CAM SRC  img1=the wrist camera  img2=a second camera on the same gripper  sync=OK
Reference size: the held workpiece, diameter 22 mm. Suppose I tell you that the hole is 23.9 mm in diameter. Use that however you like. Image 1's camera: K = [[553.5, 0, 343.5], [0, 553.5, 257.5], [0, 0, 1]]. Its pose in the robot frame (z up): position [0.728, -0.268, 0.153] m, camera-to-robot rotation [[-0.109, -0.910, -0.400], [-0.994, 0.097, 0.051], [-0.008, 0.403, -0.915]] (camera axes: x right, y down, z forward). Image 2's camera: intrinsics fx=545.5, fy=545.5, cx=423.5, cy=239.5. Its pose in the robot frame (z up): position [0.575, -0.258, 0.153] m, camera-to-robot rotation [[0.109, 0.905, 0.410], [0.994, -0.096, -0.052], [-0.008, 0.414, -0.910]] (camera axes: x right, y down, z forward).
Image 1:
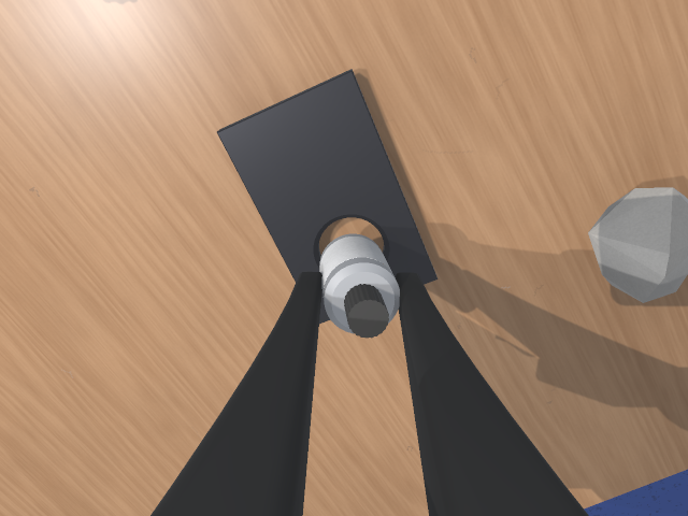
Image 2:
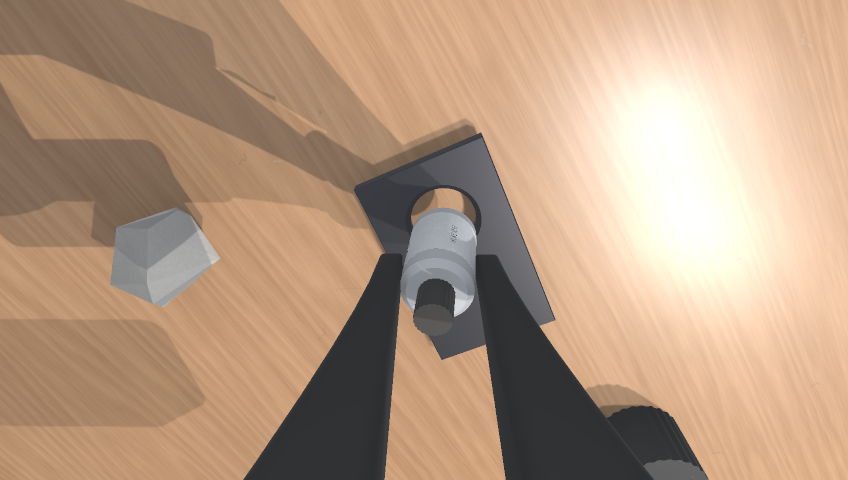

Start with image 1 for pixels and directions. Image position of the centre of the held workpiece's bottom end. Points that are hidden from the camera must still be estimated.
(351, 263)

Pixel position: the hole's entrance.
(351, 250)

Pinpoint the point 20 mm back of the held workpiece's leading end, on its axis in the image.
(357, 283)

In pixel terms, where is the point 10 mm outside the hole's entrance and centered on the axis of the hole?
(351, 261)

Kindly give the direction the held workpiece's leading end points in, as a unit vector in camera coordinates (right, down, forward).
[-0.08, -0.30, 0.95]

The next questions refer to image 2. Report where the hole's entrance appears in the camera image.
(443, 221)

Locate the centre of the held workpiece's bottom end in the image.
(444, 233)

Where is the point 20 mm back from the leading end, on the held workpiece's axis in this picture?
(440, 265)

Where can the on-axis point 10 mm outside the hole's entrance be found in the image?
(444, 232)

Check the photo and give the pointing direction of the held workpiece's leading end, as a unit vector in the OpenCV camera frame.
[0.10, -0.51, 0.86]

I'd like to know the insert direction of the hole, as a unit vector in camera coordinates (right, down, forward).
[0.01, -0.41, 0.91]

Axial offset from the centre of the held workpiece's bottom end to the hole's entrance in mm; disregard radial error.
11.2 mm

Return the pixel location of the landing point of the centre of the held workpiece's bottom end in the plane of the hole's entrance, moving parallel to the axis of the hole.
(443, 221)

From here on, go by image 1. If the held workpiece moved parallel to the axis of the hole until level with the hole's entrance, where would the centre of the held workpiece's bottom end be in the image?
(351, 250)

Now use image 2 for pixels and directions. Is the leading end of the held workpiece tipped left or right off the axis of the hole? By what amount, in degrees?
6° right

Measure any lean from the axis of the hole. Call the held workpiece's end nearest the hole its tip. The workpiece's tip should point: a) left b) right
a

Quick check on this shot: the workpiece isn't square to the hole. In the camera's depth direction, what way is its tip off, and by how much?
Toward the camera, 6°

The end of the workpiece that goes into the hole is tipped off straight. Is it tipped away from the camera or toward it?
toward

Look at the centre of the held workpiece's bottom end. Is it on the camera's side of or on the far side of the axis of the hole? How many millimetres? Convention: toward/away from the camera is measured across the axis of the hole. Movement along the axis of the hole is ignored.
0.0 mm
